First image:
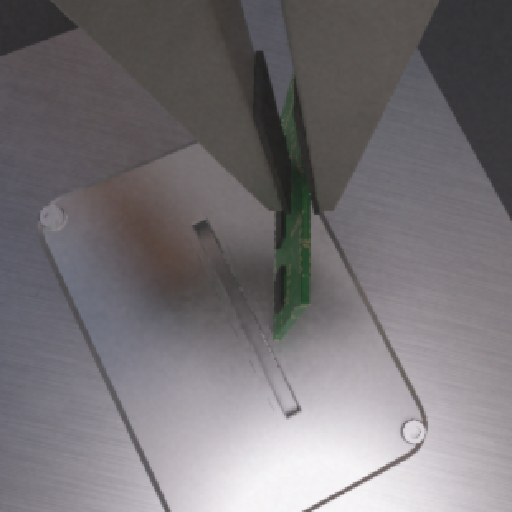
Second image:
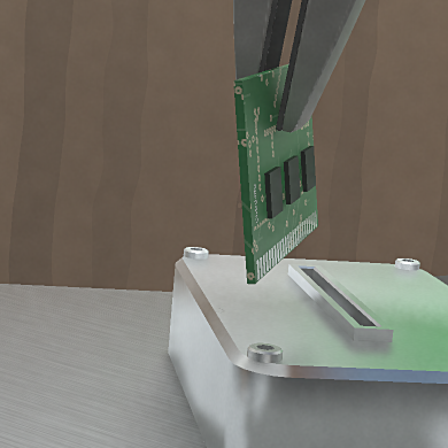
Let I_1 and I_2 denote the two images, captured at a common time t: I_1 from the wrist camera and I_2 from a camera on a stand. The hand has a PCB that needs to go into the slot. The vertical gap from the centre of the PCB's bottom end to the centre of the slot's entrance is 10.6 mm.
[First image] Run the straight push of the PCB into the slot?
No. Tilt the PCB's top 8° left and 4° toward the bottom of the picture, pivoting on its bottom. Turn it 27° counterclockwise, as seen from its top. Move the PCB 7 mm left and 18 mm toward the bottom of the picture. Then slide it straight in.
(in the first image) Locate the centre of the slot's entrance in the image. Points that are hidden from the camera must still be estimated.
(245, 316)
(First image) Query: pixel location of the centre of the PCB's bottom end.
(277, 233)
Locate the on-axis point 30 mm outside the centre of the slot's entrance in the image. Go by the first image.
(237, 294)
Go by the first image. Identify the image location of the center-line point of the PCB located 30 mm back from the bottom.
(299, 180)
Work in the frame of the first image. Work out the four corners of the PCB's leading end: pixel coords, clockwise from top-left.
(275, 136), (282, 136), (279, 339), (272, 338)
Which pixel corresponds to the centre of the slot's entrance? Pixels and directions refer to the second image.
(335, 293)
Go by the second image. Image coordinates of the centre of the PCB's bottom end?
(286, 252)
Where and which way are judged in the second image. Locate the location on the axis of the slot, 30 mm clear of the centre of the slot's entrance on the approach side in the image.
(349, 153)
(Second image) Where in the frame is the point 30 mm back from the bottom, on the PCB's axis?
(277, 103)
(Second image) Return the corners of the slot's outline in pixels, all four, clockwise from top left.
(299, 266), (313, 266), (379, 326), (362, 325)
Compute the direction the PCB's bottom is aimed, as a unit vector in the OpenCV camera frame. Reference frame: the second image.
[0.07, 0.99, 0.15]
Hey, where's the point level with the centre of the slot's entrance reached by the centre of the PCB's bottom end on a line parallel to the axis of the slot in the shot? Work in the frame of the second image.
(281, 304)
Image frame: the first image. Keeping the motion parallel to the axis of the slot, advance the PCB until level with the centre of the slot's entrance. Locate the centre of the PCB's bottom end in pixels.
(277, 245)
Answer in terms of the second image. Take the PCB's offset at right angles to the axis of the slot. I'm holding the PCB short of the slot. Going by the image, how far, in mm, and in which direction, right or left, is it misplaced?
11 mm, left
